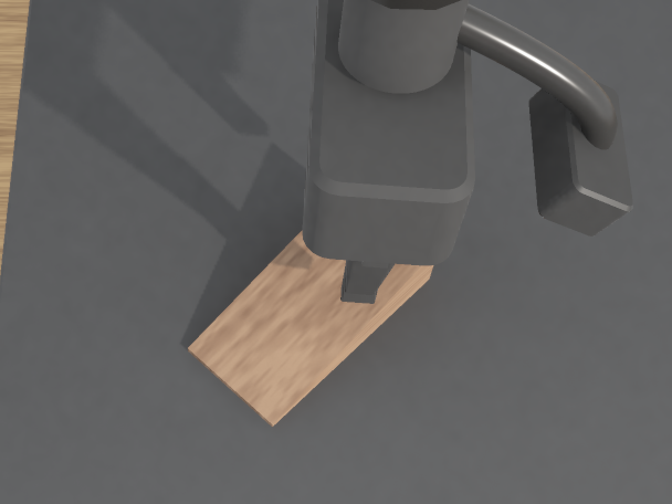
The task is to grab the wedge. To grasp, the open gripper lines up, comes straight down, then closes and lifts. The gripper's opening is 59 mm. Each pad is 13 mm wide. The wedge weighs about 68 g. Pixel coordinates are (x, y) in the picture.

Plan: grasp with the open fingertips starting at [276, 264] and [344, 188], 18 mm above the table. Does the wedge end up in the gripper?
No.
